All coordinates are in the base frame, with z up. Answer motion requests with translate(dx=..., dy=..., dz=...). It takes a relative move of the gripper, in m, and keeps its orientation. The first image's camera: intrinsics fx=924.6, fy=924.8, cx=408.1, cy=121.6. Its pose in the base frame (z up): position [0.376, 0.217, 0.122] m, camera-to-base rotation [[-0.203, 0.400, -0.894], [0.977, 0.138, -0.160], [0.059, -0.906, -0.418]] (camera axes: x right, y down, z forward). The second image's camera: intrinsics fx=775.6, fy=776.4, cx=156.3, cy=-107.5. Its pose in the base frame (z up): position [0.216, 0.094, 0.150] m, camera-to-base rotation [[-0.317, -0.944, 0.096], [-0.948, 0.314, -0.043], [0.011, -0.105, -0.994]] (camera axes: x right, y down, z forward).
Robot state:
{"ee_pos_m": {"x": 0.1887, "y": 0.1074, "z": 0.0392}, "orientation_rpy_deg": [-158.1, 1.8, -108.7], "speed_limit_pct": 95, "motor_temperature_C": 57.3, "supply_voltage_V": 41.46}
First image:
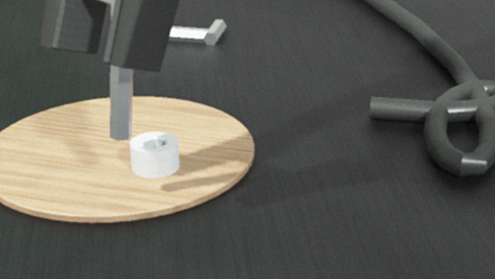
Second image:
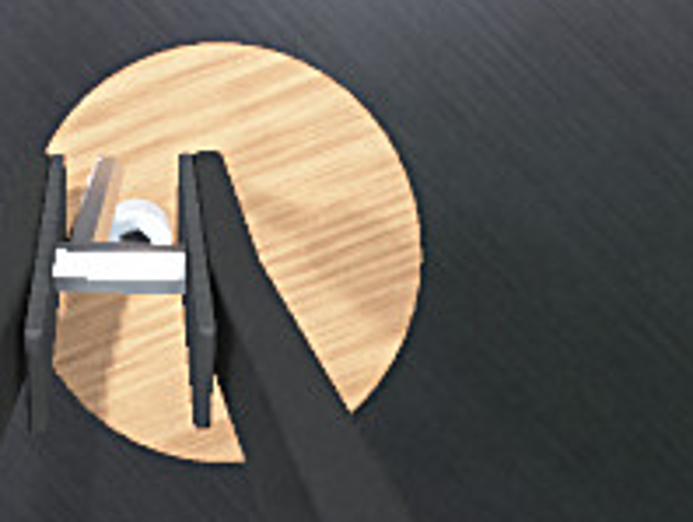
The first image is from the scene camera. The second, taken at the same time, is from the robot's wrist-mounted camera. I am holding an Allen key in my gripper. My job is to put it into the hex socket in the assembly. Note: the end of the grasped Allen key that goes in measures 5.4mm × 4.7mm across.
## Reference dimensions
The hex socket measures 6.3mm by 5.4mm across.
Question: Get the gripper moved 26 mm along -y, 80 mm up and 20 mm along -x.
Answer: translate(dx=-0.0200, dy=-0.0260, dz=0.0800)

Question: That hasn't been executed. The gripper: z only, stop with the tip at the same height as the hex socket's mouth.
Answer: translate(dx=0.0000, dy=0.0000, dz=-0.0086)
